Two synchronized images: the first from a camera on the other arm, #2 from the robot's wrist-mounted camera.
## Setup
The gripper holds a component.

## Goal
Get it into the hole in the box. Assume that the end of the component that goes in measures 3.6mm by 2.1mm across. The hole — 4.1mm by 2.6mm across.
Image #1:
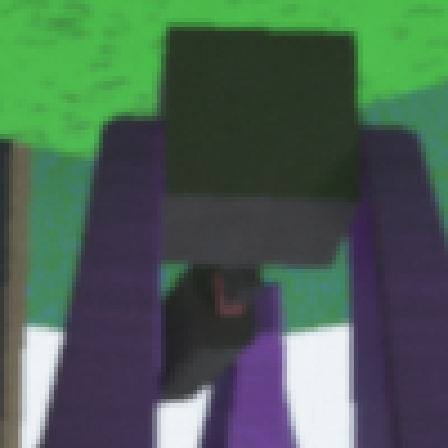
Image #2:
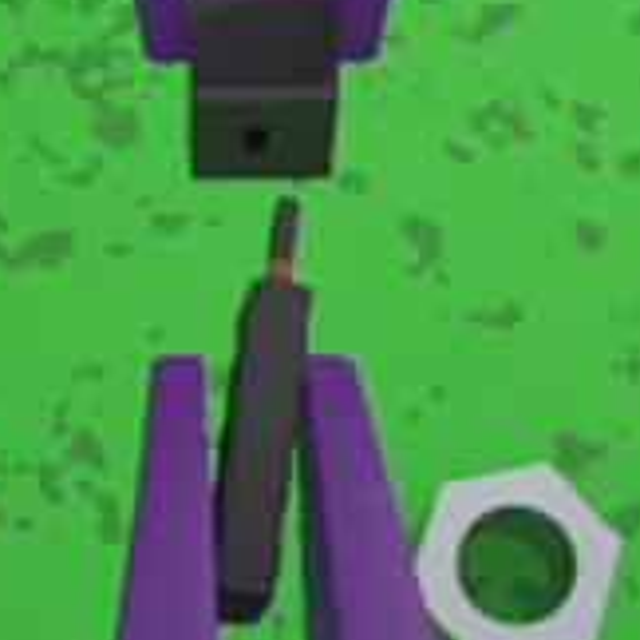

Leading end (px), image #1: (250, 268)
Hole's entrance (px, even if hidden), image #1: (233, 191)
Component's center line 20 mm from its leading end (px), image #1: (204, 321)
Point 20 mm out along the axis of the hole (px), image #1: (212, 270)
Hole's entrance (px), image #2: (256, 140)
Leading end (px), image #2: (286, 206)
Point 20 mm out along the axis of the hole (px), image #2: (259, 308)
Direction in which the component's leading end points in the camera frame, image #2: [0.19, -0.76, 0.62]
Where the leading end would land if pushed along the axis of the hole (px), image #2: (283, 120)
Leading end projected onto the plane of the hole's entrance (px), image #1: (264, 226)
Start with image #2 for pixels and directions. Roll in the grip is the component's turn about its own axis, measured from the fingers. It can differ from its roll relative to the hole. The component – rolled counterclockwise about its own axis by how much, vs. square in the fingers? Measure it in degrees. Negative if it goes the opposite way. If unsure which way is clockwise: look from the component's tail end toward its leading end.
-5
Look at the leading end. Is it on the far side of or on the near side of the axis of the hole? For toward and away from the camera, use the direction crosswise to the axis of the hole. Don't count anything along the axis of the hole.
Near side
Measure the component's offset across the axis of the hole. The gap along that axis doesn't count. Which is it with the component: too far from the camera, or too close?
Too close to the camera, 2.9 mm.
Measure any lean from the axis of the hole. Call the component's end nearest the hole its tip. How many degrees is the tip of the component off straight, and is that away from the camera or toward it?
3°, toward the camera
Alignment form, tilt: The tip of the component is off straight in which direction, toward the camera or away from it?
The tip is off straight by 3° toward the camera.
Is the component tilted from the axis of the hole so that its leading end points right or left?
Right
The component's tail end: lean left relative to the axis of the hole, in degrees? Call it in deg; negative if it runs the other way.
7
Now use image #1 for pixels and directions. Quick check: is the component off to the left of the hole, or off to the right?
It's off to the right.
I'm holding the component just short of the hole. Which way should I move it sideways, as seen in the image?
Left.
